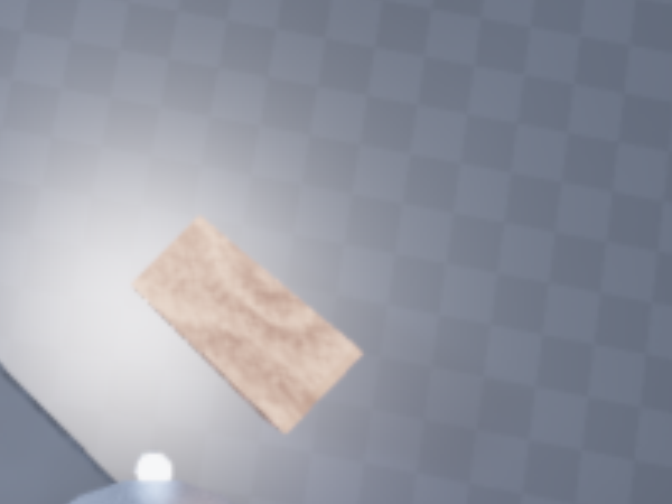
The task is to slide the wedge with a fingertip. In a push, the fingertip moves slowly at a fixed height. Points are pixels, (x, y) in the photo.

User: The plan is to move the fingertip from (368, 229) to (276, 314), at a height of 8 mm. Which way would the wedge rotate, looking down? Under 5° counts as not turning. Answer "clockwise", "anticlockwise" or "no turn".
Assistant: no turn
